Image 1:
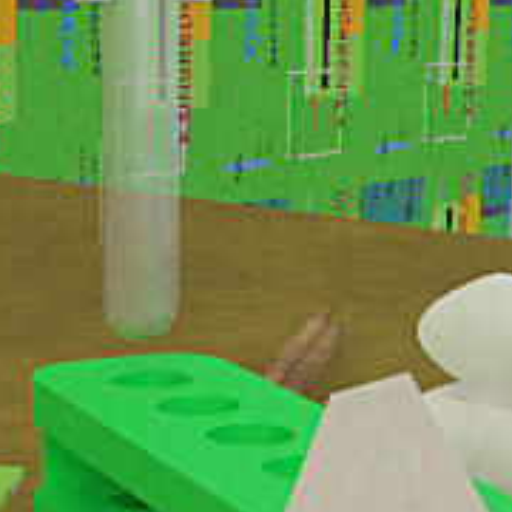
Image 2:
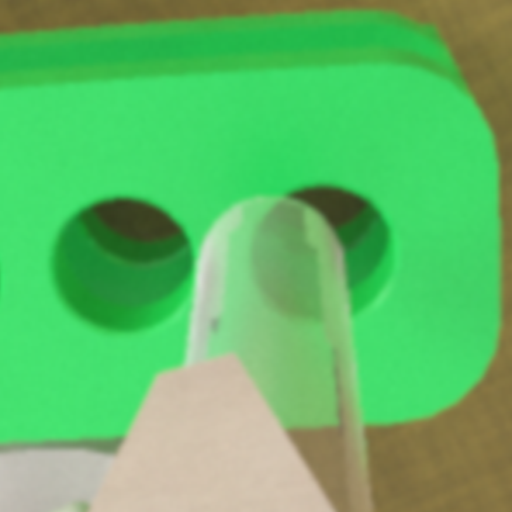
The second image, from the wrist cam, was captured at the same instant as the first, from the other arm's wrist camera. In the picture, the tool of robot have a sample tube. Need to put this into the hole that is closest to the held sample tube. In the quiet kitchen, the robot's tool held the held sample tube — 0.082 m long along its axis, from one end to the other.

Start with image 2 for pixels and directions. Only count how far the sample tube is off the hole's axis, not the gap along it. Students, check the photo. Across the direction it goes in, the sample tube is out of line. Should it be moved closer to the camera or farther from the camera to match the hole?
Farther
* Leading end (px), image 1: [140, 338]
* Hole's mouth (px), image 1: [150, 378]
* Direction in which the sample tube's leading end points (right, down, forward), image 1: [-0.02, 0.97, 0.25]
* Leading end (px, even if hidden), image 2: [271, 246]
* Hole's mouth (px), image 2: [323, 255]
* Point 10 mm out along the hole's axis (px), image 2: [326, 293]
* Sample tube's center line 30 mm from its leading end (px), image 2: [270, 384]
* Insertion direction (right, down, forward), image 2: [0.08, -0.41, 0.91]
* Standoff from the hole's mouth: 8 mm
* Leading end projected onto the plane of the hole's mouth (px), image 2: [271, 220]
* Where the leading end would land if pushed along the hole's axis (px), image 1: [140, 386]
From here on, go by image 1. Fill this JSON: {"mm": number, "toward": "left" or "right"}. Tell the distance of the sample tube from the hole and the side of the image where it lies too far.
{"mm": 2, "toward": "left"}
